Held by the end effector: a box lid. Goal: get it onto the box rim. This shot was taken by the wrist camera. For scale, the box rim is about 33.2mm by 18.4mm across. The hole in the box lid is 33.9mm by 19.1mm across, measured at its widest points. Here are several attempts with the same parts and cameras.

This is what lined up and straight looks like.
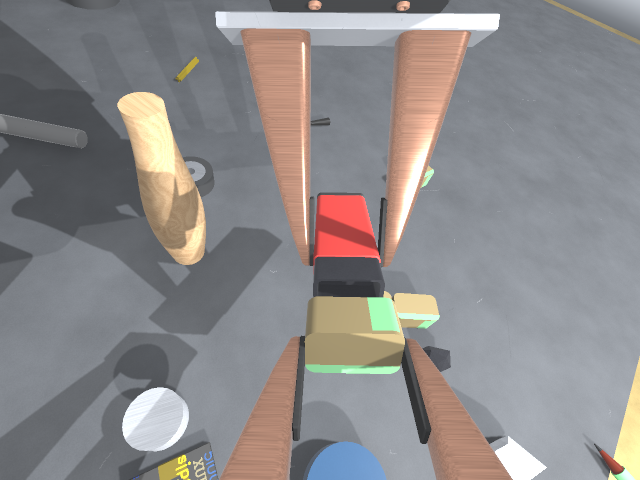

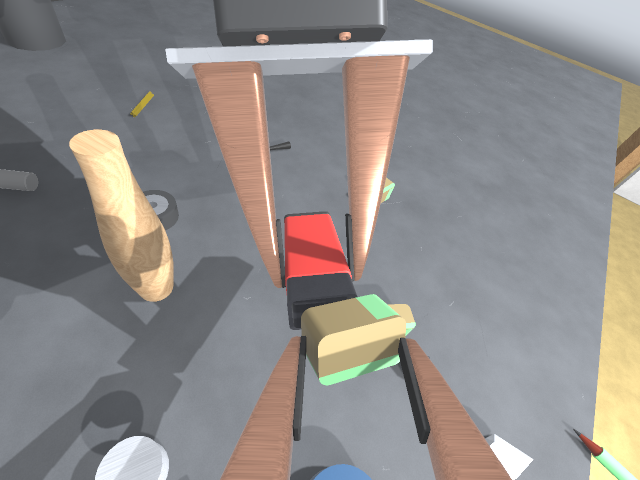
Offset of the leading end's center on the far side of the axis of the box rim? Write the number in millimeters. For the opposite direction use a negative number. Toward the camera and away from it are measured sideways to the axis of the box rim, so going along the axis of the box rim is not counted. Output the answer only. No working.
-3
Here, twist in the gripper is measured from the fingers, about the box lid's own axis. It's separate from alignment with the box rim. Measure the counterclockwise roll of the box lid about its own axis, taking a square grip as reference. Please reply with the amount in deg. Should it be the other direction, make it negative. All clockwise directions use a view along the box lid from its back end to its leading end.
+2.4
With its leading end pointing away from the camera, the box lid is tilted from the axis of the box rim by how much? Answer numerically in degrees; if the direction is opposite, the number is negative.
+5.4
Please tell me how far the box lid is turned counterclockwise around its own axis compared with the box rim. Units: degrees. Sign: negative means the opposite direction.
-2.5
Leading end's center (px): (341, 323)
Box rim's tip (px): (323, 312)
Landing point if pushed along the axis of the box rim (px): (337, 304)
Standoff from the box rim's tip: 13 mm

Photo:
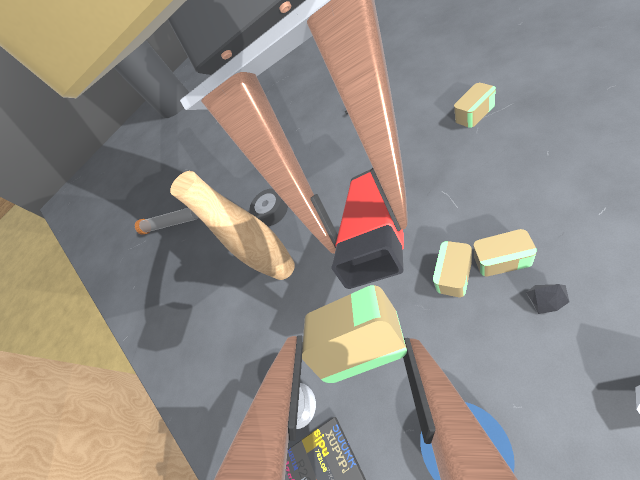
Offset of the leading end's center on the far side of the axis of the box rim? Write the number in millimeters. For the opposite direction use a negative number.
+2
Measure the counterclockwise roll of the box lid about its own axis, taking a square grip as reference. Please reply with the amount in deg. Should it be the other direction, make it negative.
+32.0
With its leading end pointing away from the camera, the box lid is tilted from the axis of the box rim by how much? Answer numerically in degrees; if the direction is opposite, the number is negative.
+5.9
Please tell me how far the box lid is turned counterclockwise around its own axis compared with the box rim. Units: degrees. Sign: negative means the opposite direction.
+0.8
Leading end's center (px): (350, 316)
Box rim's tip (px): (366, 269)
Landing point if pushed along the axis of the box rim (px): (356, 270)
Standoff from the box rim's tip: 30 mm

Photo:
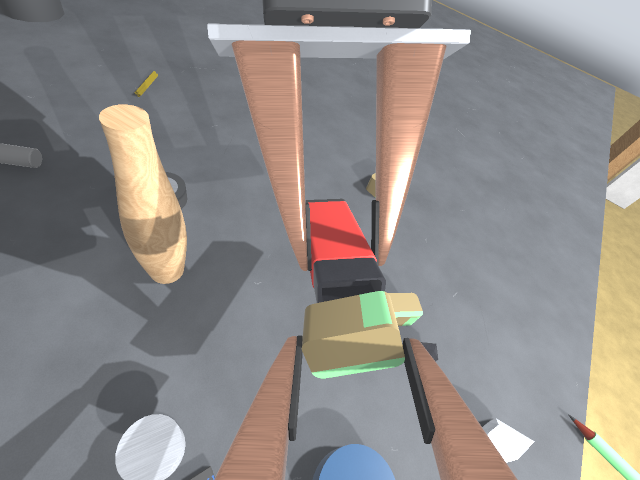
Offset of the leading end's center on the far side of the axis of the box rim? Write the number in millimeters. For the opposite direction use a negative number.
-3
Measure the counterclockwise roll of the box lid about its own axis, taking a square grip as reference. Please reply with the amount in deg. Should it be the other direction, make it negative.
+15.8
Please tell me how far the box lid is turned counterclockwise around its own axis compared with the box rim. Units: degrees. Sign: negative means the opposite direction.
+15.8
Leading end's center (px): (350, 316)
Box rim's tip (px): (351, 295)
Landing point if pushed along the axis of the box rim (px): (342, 292)
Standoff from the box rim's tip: 17 mm

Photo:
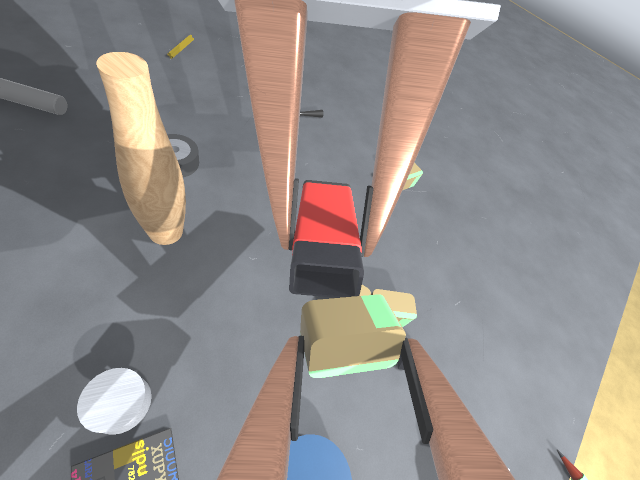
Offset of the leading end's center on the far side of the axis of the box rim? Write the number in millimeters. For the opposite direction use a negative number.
+9
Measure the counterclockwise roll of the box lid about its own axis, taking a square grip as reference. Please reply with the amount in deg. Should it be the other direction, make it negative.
-4.1
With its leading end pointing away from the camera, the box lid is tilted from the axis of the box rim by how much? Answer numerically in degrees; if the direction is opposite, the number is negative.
-1.8
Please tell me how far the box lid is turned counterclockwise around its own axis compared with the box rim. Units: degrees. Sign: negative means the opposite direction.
+1.1
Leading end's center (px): (342, 316)
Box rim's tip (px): (325, 281)
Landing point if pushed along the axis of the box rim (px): (341, 295)
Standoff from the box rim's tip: 14 mm

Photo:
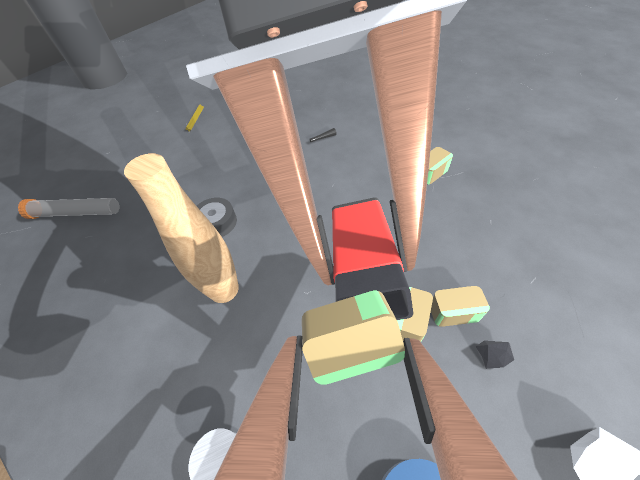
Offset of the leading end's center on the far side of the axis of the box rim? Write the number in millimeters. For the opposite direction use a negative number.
0
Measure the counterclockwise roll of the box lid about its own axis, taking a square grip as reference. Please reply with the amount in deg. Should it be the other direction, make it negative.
+17.8
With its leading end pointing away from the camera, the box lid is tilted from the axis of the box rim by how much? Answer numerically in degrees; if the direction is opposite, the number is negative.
+9.3
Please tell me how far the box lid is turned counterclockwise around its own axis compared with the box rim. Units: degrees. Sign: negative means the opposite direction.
+3.2
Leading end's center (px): (346, 321)
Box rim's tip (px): (374, 308)
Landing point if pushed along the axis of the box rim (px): (346, 311)
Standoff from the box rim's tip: 6 mm
